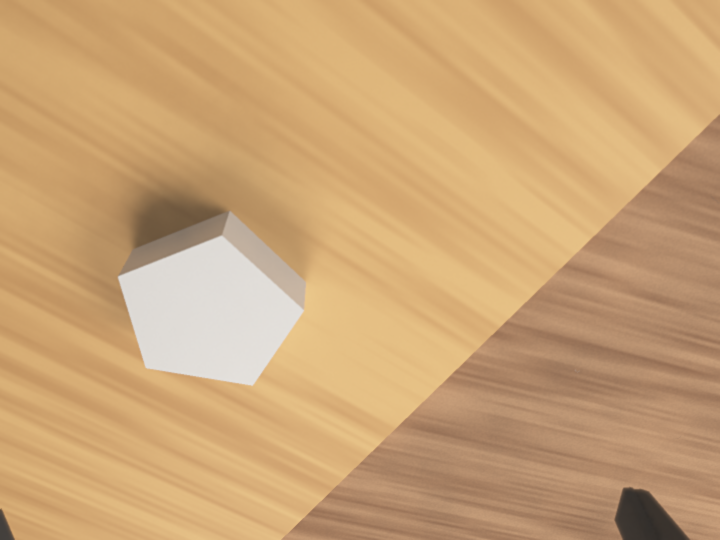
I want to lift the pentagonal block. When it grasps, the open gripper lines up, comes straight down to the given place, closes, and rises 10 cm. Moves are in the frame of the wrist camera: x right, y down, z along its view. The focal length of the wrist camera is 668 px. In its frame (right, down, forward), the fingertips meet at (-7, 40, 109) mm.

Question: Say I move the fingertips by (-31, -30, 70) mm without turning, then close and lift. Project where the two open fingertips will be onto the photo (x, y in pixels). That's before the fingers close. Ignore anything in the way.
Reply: (30, 310) and (400, 300)

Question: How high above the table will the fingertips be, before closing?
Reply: 11 mm

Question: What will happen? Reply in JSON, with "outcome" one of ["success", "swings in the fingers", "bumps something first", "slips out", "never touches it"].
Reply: {"outcome": "success"}

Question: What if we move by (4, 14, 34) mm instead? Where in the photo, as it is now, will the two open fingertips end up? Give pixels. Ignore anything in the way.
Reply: (110, 530) and (574, 514)

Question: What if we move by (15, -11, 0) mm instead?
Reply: (100, 457) and (706, 437)

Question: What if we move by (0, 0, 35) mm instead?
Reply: (94, 460) and (556, 445)
